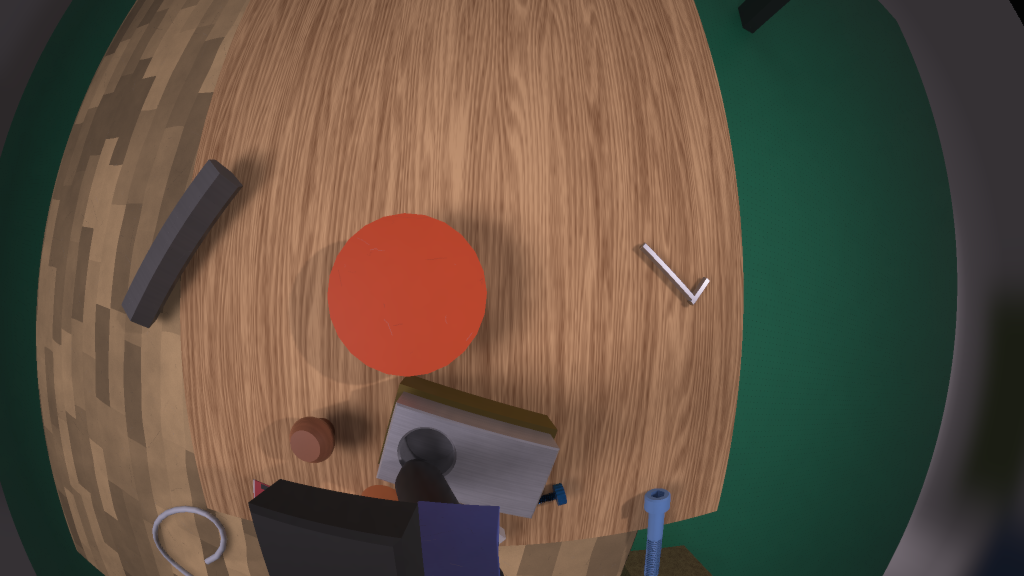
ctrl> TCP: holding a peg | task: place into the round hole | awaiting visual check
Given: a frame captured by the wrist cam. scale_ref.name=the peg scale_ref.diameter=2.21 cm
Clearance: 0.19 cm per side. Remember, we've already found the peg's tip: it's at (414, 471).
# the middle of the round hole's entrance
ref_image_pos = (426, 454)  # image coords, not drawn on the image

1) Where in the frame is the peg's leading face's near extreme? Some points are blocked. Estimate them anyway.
(417, 459)

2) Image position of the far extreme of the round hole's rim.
(420, 477)

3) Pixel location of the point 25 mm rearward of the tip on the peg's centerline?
(425, 497)

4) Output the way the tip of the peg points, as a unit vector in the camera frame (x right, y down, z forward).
[-0.38, -0.01, 0.92]

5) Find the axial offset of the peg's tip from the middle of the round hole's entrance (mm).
3.6 mm

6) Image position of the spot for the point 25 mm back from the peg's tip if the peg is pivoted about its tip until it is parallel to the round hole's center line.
(407, 497)

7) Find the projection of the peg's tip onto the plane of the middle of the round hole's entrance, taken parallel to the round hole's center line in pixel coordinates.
(415, 468)

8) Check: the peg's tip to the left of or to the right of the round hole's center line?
left

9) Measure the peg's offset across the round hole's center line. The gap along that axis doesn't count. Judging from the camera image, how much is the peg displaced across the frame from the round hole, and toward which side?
3.2 mm toward the left

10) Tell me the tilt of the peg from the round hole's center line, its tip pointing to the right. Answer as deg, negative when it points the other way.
-16

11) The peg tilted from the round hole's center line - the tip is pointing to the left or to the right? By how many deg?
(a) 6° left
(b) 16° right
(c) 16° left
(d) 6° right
c

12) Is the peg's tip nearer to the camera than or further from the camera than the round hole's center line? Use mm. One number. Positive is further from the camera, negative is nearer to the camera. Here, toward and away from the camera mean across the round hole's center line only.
9.0

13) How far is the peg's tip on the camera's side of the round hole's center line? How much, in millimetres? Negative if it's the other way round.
-9.0
